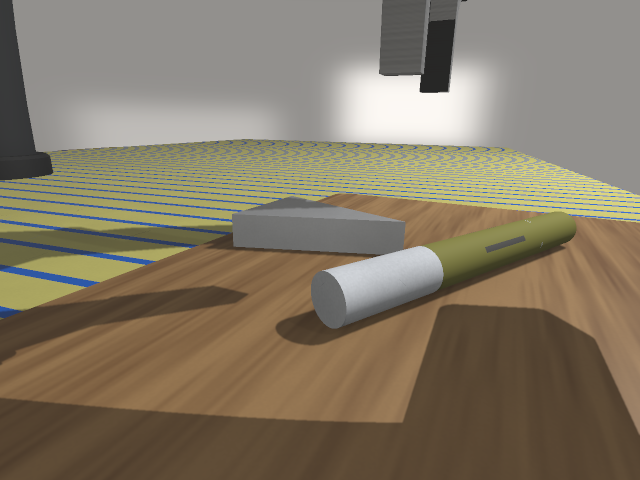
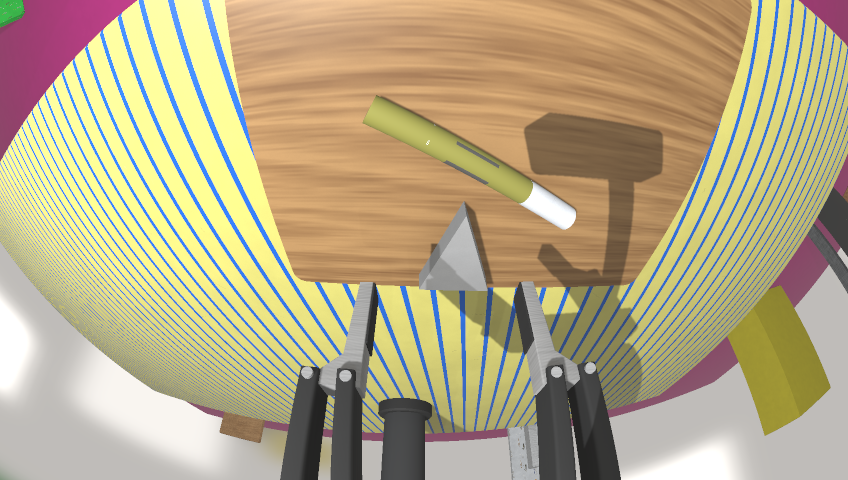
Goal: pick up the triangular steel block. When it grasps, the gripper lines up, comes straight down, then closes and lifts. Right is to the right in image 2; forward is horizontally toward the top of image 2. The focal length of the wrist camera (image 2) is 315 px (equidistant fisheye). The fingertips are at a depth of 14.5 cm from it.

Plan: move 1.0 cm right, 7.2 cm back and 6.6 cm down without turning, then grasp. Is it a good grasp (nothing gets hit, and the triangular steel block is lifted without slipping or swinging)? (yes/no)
yes
